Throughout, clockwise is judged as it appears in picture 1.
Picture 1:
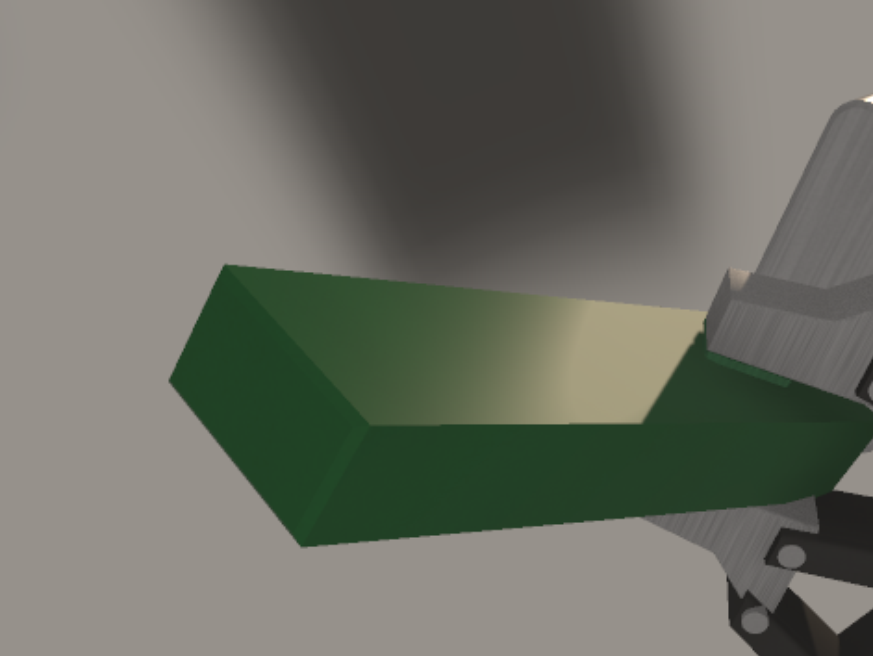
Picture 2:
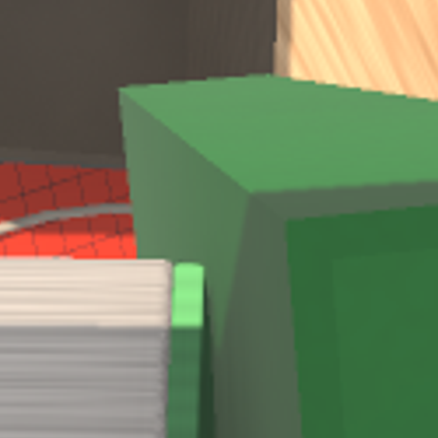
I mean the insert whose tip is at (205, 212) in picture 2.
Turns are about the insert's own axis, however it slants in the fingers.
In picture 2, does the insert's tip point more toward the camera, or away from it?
Away
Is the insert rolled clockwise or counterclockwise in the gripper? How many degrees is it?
Clockwise, 5.2 degrees
